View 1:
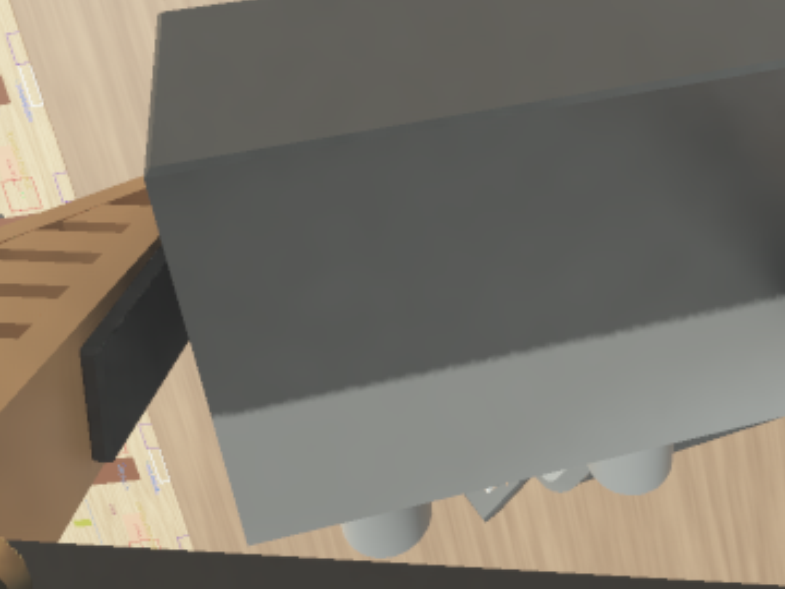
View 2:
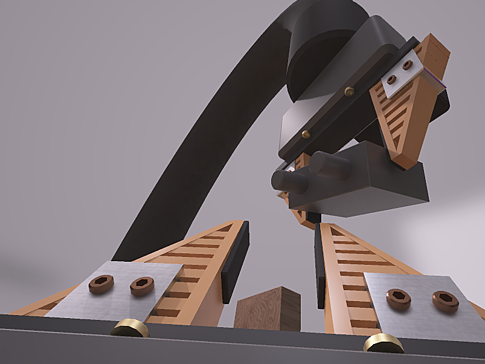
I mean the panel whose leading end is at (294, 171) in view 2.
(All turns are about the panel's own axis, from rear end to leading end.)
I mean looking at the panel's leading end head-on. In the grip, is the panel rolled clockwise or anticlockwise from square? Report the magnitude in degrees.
18 degrees clockwise
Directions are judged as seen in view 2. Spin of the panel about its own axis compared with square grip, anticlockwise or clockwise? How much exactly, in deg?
18 degrees clockwise
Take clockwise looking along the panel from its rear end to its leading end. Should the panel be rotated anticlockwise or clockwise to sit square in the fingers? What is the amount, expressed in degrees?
18 degrees clockwise
